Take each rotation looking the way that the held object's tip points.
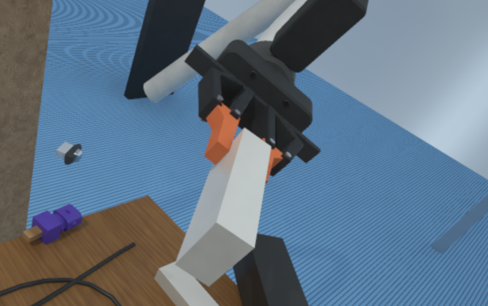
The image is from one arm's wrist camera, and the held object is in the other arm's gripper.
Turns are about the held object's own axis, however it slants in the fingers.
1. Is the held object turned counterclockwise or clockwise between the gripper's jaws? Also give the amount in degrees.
clockwise, 4.5°
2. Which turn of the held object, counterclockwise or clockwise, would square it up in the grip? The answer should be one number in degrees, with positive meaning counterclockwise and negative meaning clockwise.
4.5
